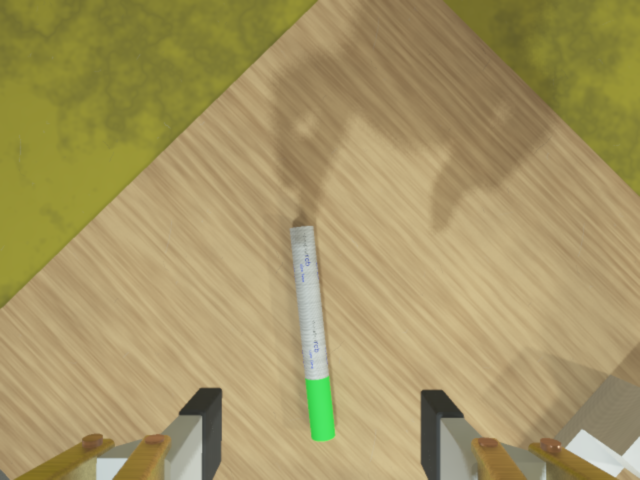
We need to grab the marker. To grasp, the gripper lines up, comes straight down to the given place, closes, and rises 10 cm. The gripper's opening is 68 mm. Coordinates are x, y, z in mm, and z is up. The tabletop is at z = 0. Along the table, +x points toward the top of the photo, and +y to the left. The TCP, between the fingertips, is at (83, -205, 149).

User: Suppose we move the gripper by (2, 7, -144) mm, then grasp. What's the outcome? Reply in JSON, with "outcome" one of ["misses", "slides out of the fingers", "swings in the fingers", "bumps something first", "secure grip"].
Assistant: {"outcome": "secure grip"}

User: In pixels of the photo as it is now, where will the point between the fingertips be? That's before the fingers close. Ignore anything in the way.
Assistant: (310, 336)
